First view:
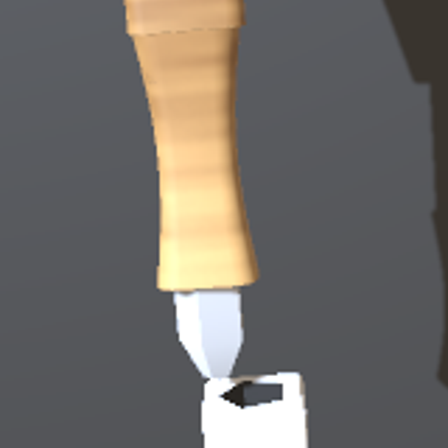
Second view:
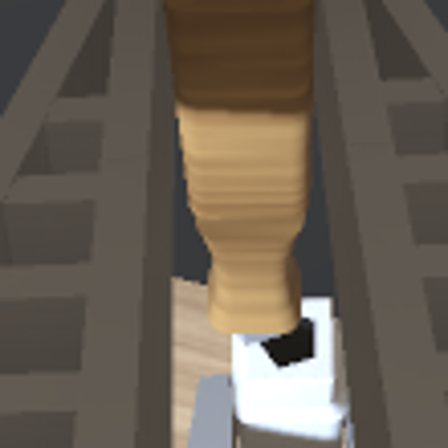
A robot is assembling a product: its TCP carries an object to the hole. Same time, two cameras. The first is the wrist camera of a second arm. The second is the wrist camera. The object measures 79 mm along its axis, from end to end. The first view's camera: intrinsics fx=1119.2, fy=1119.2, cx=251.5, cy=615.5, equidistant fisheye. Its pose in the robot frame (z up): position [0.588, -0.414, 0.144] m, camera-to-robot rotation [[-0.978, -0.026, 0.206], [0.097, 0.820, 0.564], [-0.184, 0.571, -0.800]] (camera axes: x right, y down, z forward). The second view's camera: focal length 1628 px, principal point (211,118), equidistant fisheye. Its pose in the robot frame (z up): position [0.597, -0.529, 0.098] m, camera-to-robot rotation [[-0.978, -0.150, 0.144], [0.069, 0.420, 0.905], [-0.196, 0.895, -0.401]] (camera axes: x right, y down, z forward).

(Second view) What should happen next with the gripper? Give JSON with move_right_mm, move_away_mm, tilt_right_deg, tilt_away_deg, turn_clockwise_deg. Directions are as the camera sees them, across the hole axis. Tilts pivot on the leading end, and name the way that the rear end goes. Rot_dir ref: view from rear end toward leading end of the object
{"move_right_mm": 3.1, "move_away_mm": -0.6, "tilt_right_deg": -1, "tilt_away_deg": -3, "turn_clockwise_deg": 0}
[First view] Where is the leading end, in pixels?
(217,374)
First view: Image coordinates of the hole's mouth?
(253,393)
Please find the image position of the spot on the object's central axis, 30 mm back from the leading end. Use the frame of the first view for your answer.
(188,44)
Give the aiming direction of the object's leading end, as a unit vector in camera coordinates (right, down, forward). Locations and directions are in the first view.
[0.07, 0.84, 0.53]
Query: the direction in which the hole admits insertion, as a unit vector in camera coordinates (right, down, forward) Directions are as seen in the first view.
[0.08, 0.81, 0.58]
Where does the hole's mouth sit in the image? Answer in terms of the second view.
(288,338)
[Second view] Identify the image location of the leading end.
(256,329)
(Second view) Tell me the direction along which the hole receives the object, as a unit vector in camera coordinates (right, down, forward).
[0.05, 0.41, 0.91]
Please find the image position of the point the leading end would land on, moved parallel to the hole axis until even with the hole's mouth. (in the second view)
(257,335)
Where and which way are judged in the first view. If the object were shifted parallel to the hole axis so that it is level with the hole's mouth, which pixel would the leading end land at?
(219,394)
